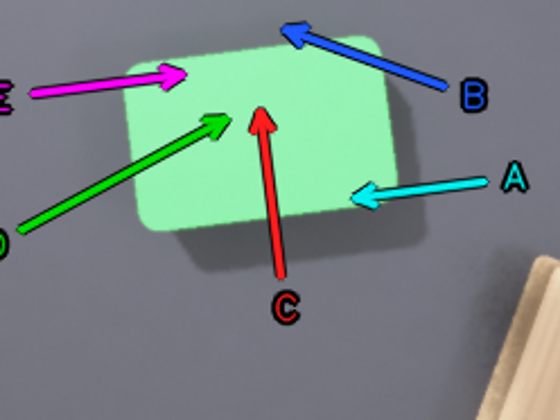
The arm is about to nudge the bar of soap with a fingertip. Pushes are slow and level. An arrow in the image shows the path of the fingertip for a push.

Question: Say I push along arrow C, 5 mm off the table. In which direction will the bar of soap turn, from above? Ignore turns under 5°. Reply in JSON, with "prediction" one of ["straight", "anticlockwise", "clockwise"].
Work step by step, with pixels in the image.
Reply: The push goes from (281, 275) to (260, 112).
In the image, it goes mostly up.
The center of mass is at (261, 132).
The push's line passes through the center of mass.
Pushing up, through the center of mass, slides it with almost no turn.
Answer: {"prediction": "straight"}
